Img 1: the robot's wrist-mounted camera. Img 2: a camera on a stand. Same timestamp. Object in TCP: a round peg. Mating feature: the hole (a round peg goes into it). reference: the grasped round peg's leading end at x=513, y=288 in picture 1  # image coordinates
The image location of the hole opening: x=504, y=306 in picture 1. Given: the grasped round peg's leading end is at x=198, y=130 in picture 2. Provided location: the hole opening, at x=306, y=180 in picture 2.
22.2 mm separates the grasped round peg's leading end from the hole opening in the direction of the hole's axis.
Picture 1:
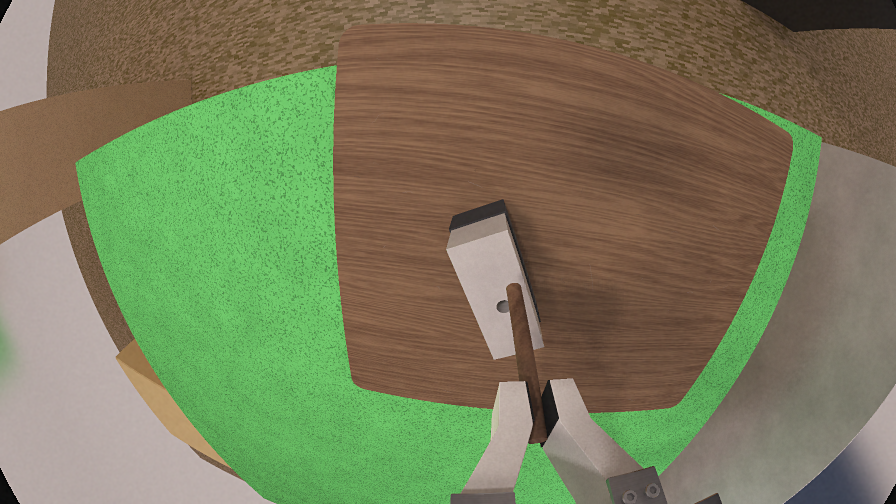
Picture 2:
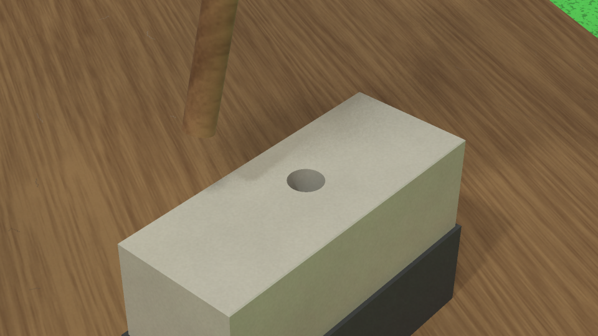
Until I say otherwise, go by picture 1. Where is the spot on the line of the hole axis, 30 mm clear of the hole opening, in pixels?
x=506, y=338
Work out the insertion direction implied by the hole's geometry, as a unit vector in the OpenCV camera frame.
[0.10, -0.40, 0.91]
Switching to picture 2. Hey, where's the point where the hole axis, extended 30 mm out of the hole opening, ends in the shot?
x=307, y=77
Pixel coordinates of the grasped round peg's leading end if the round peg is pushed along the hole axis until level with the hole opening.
x=203, y=207
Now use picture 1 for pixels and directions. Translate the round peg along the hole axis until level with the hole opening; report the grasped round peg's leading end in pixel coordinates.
x=510, y=267
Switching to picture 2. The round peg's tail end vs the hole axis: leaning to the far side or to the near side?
Far side
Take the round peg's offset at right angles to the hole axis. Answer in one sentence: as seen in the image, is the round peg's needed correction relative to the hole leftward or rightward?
Its needed correction is rightward.
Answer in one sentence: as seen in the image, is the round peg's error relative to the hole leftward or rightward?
Its error is leftward.
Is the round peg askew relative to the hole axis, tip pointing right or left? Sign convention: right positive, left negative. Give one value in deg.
-11
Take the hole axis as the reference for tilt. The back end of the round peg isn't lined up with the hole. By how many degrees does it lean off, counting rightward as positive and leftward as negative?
+11°
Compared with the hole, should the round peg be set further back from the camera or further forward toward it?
Further back
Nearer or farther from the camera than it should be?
nearer
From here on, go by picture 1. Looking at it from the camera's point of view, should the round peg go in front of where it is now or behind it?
behind
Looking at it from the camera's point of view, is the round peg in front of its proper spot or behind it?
front
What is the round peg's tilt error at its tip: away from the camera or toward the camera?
The tip is off by 15° toward the camera.
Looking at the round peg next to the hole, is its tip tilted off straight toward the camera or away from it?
Its tip is tilted off toward the camera.
